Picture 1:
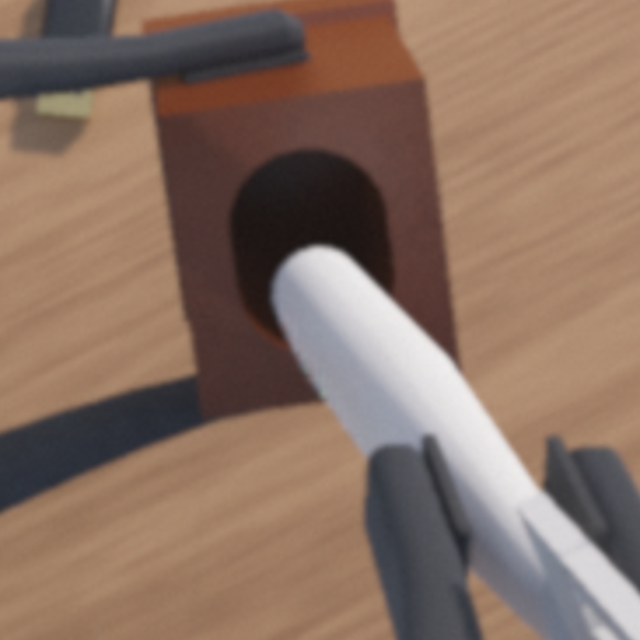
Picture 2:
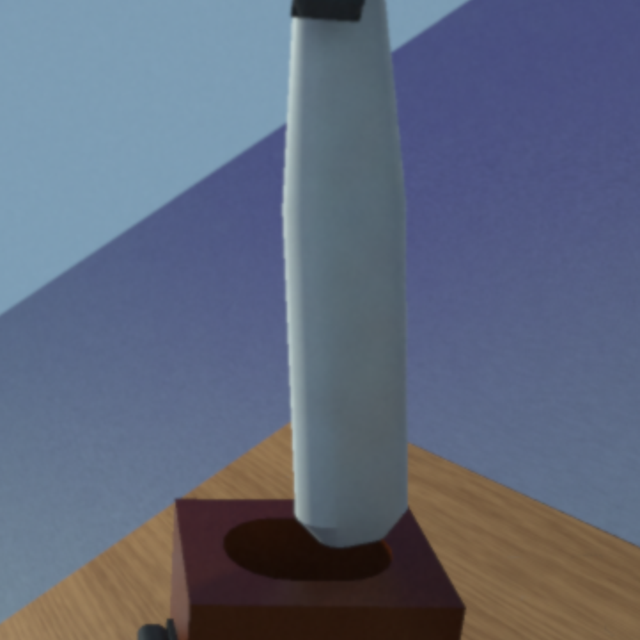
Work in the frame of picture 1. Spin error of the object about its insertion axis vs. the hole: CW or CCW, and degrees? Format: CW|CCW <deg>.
CCW 15
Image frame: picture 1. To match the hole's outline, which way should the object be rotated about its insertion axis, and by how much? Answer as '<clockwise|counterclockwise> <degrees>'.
clockwise 15
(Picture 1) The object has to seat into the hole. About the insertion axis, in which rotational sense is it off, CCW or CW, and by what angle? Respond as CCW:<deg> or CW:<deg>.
CCW:15
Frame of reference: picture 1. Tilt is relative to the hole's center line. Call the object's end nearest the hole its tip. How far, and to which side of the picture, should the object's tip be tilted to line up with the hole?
7° to the right
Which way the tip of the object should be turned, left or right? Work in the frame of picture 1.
It should be turned to the right.
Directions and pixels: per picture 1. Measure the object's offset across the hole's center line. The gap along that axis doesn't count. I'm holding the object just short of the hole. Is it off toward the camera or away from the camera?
It's off away from the camera.
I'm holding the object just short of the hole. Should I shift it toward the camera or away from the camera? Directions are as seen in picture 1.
I should shift it toward the camera.
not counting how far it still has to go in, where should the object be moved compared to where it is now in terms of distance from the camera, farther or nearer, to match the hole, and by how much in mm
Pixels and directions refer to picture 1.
nearer, 6.3 mm
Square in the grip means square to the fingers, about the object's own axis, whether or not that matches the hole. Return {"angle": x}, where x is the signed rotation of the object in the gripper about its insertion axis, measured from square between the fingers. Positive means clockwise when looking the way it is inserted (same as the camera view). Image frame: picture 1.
{"angle": -25}
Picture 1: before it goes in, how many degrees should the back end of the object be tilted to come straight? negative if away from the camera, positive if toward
-5°
